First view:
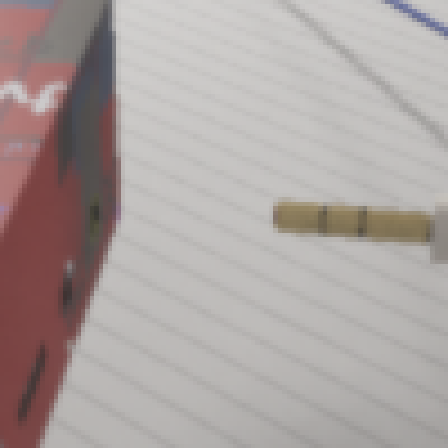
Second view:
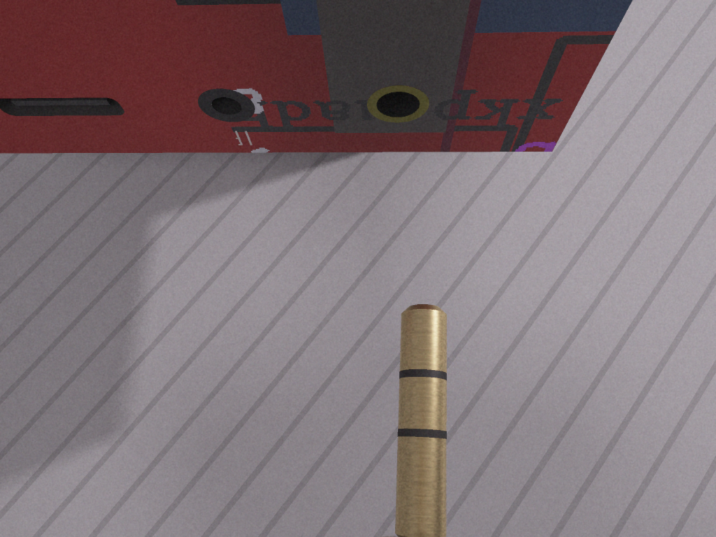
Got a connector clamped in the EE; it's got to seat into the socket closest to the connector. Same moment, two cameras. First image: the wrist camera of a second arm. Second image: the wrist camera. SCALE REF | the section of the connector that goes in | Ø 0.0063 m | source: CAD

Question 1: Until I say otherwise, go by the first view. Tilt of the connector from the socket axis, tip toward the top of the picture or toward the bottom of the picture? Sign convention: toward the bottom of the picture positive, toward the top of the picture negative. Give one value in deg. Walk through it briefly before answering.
Tip at [274, 215]
30 mm back along its center line: [432, 229]
If it were straight, that would be at [432, 224]
The difference has a component of 4.9 px toward the bottom of the picture
At about 5.32 px/mm, that's 4.9 / 5.32 = 0.9 mm
Its back end leans asin(0.9 / 30) = 2° that way, so its tip points toward the top of the picture
Answer: -2

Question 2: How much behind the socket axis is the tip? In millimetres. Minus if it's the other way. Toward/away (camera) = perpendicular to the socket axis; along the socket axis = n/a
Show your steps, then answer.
The first view: tip at [274, 215], socket at [94, 218]
The second view: tip at [424, 308], socket at [398, 104]
Let g be the gap along the axis, d the offset away from the first view's camera, and s the offset downward in the first view
s ≈ -2.4 mm
In the first view it looks 34.0 mm out along the axis: 0.98 g + 0.18 d = 34.0
In the second view it looks 3.5 mm across the axis (right is positive): 0.86 d - 0.52 s = 3.5
Solving: g = 34.2 mm, d = 2.6 mm
Answer: 2.6

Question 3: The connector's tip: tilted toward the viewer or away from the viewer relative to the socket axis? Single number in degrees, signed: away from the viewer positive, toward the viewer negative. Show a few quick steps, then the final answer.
If it were straight, the connector would be seen about 86° from end-on
It's seen about 84° from end-on
Its back end leans 86 - 84 = 2° toward the viewer, so its tip points away from the viewer
Answer: 2

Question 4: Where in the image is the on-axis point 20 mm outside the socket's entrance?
[198, 224]

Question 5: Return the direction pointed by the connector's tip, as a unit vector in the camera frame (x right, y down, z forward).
[-0.99, -0.09, 0.13]

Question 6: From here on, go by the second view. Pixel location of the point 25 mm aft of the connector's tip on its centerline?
[421, 499]

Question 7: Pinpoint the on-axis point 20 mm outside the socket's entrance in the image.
[398, 218]

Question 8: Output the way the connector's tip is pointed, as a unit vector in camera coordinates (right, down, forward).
[0.05, -0.95, 0.31]

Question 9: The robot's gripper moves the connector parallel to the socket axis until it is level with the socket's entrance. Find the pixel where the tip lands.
[420, 101]

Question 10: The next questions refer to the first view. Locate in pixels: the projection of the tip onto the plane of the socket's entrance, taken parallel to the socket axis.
[97, 205]

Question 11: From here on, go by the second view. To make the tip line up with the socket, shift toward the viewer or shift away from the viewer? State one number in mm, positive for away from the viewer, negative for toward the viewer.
0.6

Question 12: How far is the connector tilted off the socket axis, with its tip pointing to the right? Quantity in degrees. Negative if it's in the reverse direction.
2
